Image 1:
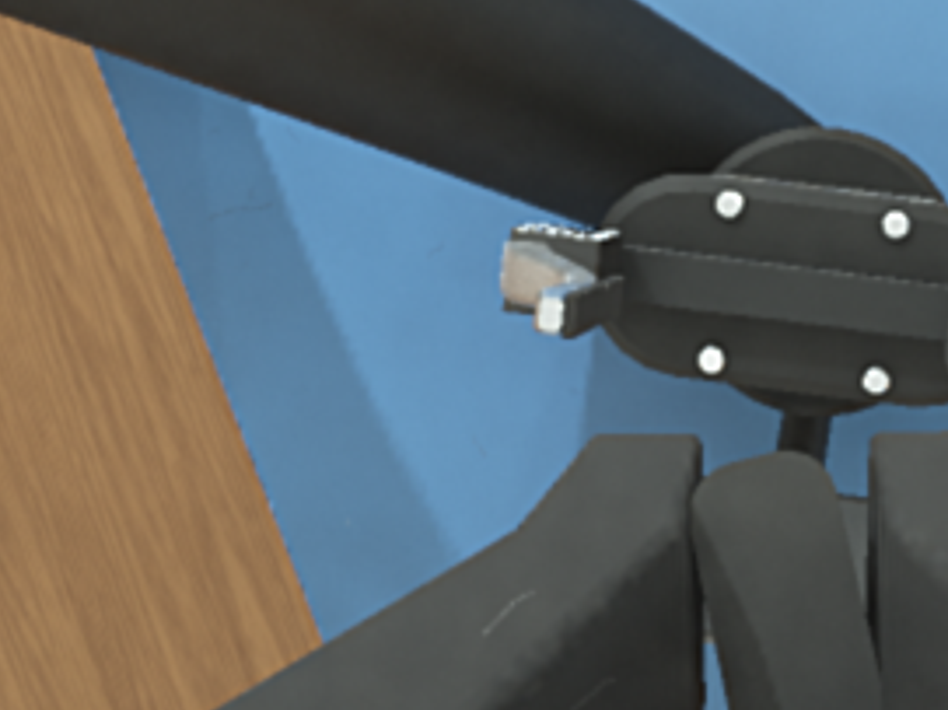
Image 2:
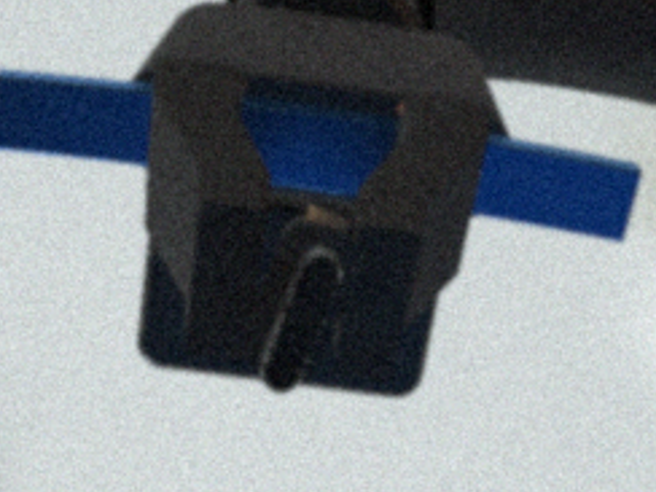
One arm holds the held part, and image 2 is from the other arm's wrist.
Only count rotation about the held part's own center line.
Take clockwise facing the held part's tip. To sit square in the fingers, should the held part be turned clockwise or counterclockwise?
counterclockwise
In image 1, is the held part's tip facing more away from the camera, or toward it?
away
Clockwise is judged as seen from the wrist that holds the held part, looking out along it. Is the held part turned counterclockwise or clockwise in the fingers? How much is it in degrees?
13° counterclockwise
